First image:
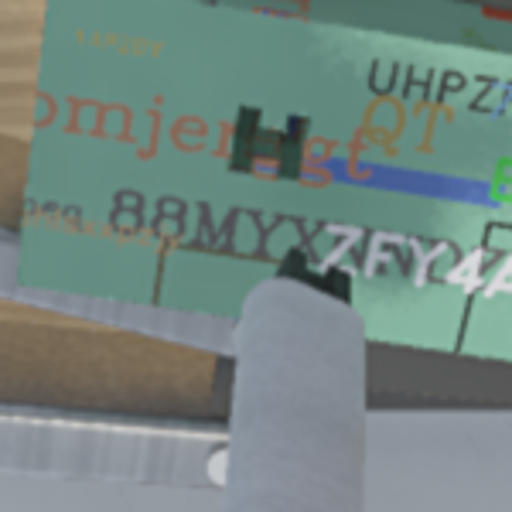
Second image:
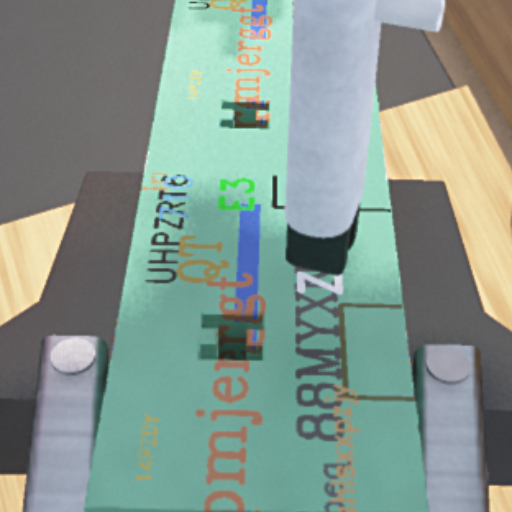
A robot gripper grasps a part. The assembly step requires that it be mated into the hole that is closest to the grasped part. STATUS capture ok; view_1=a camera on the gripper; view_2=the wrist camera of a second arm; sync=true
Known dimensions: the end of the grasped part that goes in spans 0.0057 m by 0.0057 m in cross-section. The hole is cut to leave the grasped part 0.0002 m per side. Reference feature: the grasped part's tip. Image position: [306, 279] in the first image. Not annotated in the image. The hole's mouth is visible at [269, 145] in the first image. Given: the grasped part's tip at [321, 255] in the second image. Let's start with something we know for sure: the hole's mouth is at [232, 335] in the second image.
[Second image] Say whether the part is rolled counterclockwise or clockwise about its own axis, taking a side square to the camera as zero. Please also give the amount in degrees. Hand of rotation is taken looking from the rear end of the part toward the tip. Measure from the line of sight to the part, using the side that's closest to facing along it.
clockwise, 12.0 degrees
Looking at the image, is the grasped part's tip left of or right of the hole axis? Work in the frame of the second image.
right
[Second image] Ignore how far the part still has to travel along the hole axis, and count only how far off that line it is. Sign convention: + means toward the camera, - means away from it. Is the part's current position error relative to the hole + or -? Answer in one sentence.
The error is -.
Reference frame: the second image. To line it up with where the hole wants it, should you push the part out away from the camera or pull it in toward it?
Pull in
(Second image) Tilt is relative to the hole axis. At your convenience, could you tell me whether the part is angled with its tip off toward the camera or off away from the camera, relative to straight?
Away
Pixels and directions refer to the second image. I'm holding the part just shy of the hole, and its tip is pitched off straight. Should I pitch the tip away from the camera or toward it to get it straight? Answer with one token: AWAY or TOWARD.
TOWARD
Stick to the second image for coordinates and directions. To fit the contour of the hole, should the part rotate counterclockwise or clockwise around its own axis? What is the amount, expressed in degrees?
counterclockwise, 16.3 degrees
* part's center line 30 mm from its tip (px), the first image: [295, 482]
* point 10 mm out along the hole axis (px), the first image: [268, 201]
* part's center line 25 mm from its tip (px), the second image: [337, 33]
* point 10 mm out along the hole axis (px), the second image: [232, 258]
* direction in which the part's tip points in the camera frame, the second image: [-0.03, 0.78, 0.63]
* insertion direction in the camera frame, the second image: [-0.03, 0.79, 0.61]
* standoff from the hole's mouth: 6.5 mm
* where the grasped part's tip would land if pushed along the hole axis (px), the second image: [317, 303]
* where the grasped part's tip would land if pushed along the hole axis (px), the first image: [306, 242]
